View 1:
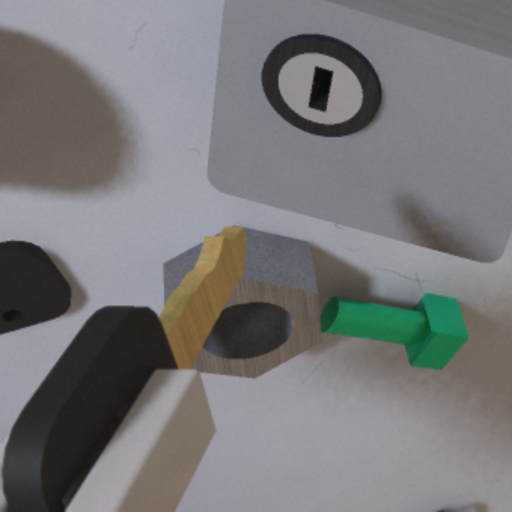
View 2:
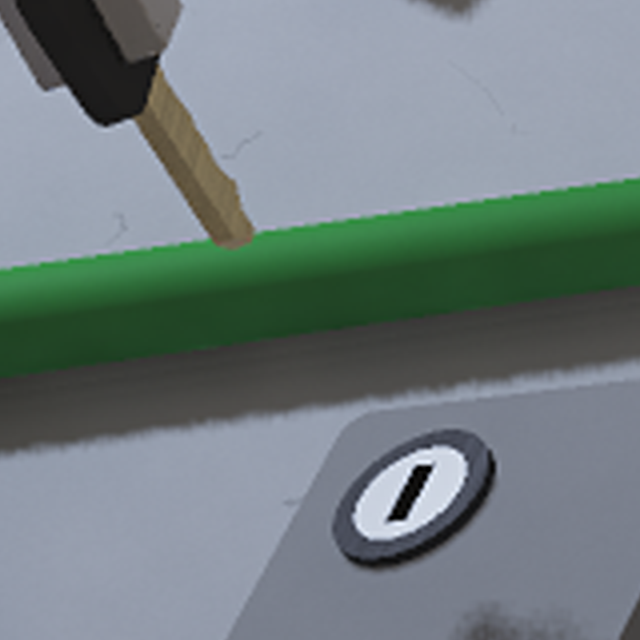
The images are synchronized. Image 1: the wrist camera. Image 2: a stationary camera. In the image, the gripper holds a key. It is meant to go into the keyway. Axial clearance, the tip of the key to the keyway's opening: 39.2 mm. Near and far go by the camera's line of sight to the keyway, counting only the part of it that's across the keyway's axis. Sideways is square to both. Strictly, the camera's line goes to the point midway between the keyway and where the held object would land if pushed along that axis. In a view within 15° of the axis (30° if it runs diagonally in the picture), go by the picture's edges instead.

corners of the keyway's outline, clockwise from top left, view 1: [315, 65], [333, 71], [325, 112], [308, 107]

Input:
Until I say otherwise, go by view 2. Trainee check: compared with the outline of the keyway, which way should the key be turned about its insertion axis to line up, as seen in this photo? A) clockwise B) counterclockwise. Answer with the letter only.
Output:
A

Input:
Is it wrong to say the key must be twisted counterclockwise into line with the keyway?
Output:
Yes
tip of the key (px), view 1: [235, 233]
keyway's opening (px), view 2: [410, 493]
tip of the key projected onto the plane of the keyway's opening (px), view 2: [415, 483]
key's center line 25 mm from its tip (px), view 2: [132, 68]

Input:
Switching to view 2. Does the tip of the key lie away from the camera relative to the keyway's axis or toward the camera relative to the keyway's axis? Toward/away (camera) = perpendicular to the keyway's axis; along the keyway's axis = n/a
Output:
away

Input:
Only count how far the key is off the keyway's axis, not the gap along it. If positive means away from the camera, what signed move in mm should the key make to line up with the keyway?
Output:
-1.0 mm
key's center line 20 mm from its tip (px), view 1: [172, 339]
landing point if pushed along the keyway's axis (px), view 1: [322, 82]

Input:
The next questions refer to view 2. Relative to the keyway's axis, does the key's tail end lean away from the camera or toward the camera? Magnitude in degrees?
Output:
away, 2 degrees
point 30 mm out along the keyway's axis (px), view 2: [279, 307]
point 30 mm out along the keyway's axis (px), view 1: [258, 199]
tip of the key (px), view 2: [243, 239]
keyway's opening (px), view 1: [320, 89]
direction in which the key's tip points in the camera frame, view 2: [0.38, 0.79, 0.48]
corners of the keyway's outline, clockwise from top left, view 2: [414, 466], [436, 463], [406, 520], [384, 523]
